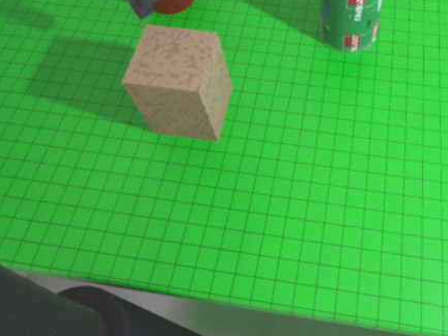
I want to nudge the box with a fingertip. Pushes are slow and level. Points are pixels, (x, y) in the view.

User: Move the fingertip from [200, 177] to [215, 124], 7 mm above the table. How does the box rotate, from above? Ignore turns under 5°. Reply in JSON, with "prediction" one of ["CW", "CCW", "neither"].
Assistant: {"prediction": "CCW"}

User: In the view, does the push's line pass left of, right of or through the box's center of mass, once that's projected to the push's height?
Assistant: Right of it

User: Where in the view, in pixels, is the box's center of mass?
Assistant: [183, 85]

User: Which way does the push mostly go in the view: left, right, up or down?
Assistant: up
